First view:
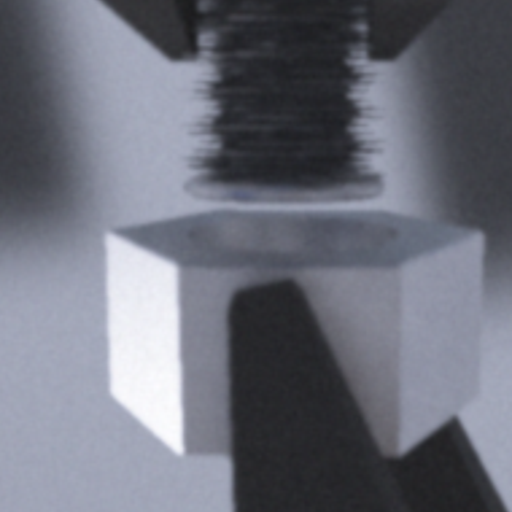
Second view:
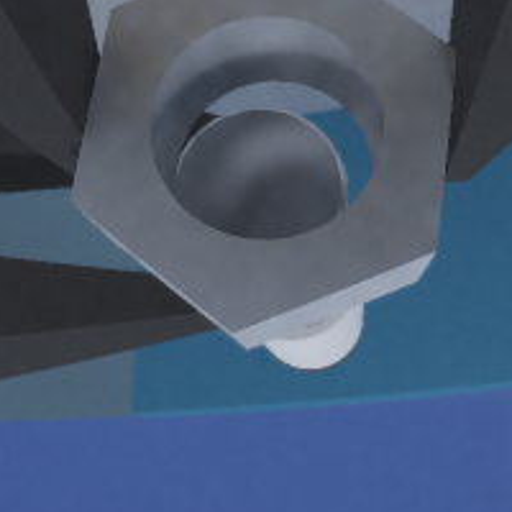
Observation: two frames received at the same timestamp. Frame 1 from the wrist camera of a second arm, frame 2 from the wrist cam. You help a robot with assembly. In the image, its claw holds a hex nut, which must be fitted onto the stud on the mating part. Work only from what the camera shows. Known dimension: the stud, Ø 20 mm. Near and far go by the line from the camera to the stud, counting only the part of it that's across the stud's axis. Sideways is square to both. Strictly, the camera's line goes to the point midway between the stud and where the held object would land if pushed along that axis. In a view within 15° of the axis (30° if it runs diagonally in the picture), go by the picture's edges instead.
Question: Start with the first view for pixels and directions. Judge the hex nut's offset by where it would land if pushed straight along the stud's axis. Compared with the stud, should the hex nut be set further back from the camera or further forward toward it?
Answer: Further forward
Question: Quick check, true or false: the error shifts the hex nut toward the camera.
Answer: False
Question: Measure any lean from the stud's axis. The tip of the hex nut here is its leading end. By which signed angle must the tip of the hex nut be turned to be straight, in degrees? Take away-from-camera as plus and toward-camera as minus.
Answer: +2°
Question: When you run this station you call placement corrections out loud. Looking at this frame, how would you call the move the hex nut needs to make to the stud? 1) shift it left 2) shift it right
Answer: 1
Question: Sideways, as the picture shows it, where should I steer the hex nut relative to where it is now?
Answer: Further left
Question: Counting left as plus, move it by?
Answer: 1 mm
